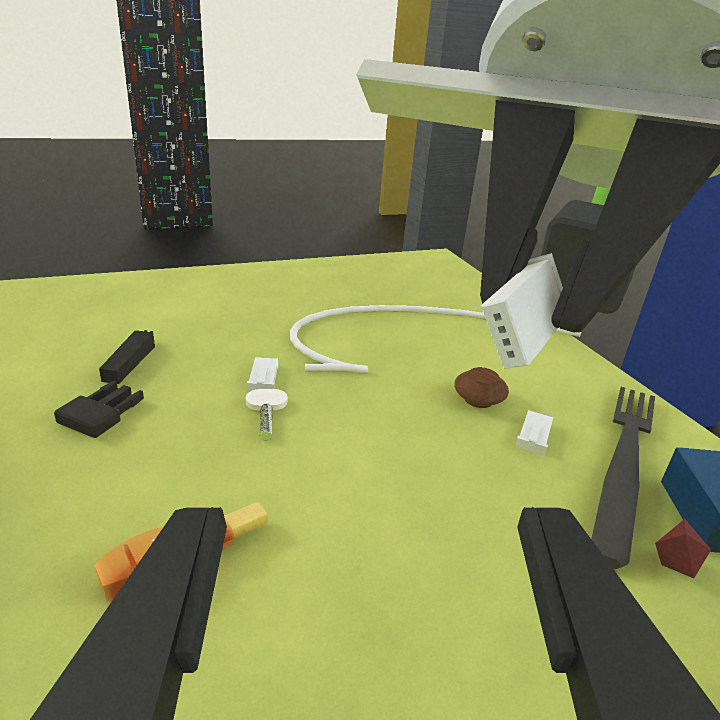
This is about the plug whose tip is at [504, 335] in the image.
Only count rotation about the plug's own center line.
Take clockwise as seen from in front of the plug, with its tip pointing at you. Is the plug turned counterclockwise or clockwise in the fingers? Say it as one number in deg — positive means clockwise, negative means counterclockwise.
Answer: -30.9
